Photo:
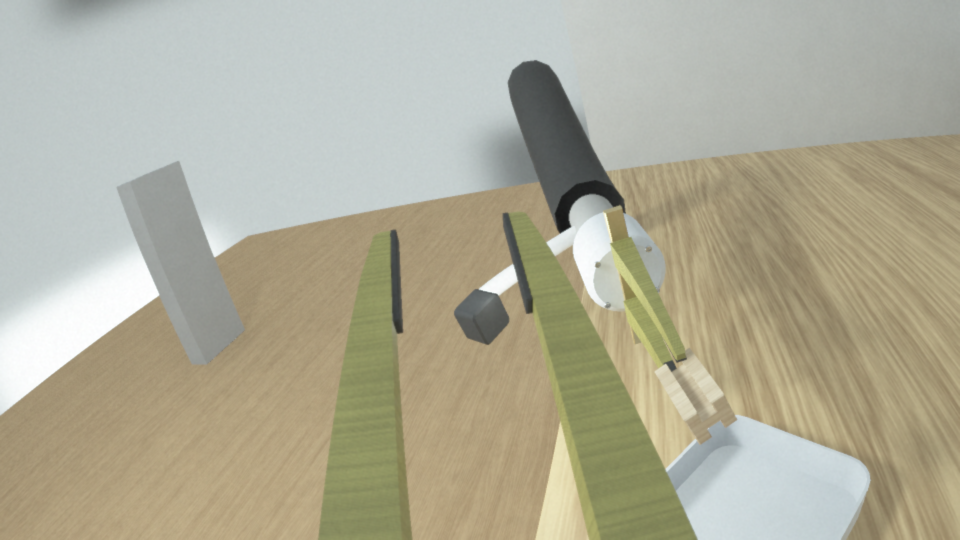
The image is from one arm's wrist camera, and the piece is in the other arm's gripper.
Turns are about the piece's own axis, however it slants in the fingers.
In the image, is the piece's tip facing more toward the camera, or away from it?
Toward

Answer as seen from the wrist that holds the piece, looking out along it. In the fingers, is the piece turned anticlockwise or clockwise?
Clockwise

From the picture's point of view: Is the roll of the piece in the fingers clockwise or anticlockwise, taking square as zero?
Anticlockwise
